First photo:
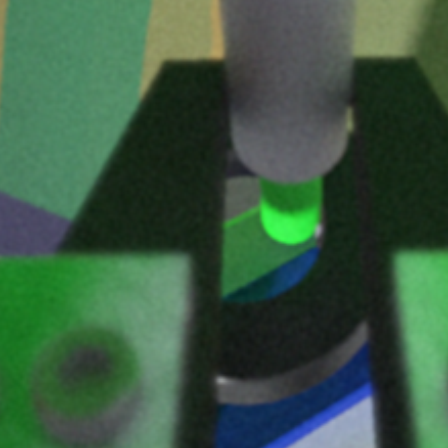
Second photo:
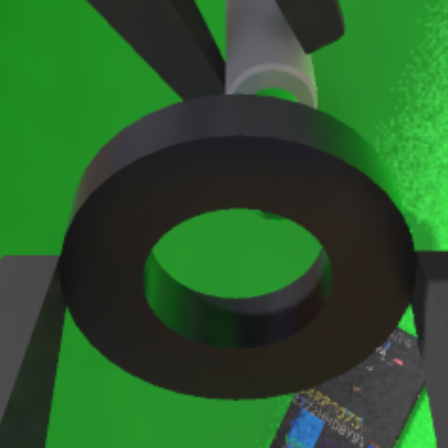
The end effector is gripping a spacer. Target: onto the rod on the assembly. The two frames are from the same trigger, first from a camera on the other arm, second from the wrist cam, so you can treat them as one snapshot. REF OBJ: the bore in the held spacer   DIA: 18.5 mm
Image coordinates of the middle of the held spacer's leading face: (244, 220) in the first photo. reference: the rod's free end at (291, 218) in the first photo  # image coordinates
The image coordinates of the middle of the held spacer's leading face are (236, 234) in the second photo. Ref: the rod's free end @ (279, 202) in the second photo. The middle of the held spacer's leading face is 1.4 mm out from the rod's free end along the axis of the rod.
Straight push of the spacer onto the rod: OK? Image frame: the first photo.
No. Move the spacer 5 mm to the right. Then slide it straight on.
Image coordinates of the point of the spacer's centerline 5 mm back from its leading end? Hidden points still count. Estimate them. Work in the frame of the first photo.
(246, 239)
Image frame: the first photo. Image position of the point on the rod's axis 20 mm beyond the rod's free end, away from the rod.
(292, 286)
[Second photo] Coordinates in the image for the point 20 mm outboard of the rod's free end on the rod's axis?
(292, 350)
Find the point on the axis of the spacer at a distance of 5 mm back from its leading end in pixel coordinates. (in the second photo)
(237, 267)
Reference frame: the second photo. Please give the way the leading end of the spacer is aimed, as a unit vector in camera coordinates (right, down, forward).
[0.00, -0.55, 0.83]
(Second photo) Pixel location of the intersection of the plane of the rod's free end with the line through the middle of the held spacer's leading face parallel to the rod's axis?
(236, 225)
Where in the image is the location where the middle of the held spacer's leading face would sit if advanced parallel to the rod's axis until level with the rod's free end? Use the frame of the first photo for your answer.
(243, 215)
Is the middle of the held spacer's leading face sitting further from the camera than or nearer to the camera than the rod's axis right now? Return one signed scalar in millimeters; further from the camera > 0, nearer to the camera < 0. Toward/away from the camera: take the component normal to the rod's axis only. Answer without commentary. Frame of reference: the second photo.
3
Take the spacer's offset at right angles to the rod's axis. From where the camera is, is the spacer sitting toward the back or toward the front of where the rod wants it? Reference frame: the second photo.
back
